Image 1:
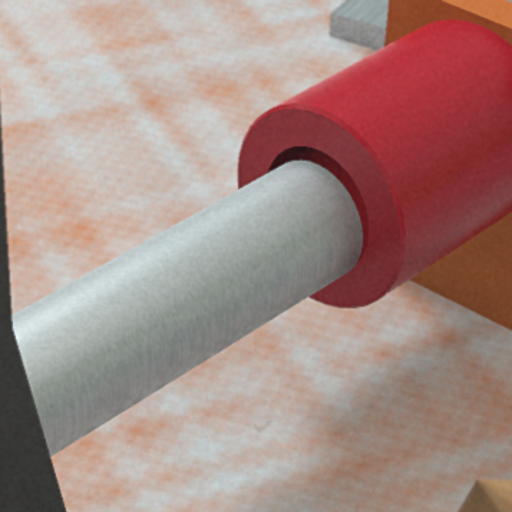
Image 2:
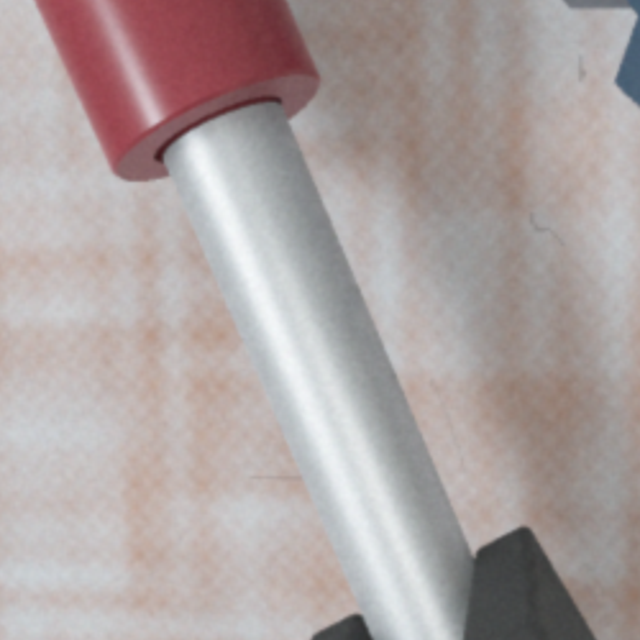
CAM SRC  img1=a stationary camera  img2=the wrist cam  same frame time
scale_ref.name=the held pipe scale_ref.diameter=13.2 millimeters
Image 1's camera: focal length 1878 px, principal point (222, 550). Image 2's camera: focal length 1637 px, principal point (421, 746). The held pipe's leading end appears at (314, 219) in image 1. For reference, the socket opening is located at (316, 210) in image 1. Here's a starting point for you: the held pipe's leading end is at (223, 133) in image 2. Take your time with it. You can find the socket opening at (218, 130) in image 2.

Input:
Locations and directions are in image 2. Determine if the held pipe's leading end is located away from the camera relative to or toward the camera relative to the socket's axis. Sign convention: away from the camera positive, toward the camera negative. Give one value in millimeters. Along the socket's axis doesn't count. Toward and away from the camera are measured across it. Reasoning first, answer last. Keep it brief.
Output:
Image 2: leading end at (223, 133), socket at (218, 130)
Image 1: leading end at (314, 219), socket at (316, 210)
Let g be the gap along the axis, d the offset away from image 2's camera, and s the offset to the right in image 2
s ≈ 0.3 mm
In image 2 it looks 0.5 mm out along the axis: 0.97 g + 0.24 d = 0.5
In image 1 it looks 0.8 mm across the axis (down is positive): 0.48 d + 0.88 s = 0.8
Solving: g = 0.2 mm, d = 1.1 mm
Answer: 1.1

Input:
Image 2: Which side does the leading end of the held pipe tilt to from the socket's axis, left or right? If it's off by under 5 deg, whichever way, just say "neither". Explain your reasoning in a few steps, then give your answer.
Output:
Leading end at (223, 133)
50 mm back along its center line: (419, 589)
If it were straight, that would be at (424, 587)
The difference has a component of 5.6 px left
At about 9.51 px/mm, that's 5.6 / 9.51 = 0.6 mm
Its rear end leans asin(0.6 / 50) = 1° that way, so its leading end points right
Answer: neither
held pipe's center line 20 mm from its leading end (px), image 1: (184, 295)
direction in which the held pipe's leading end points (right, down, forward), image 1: [0.67, -0.48, 0.56]
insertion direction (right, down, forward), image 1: [0.67, -0.48, 0.57]
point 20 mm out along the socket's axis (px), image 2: (301, 317)
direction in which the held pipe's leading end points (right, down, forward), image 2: [-0.40, -0.91, -0.14]
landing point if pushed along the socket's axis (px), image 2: (222, 131)
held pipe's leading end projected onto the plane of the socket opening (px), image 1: (315, 218)

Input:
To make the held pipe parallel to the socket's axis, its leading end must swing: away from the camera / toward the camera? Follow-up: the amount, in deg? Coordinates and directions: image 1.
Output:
0 deg

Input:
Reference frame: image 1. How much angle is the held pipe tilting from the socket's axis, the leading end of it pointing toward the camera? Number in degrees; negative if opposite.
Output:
0
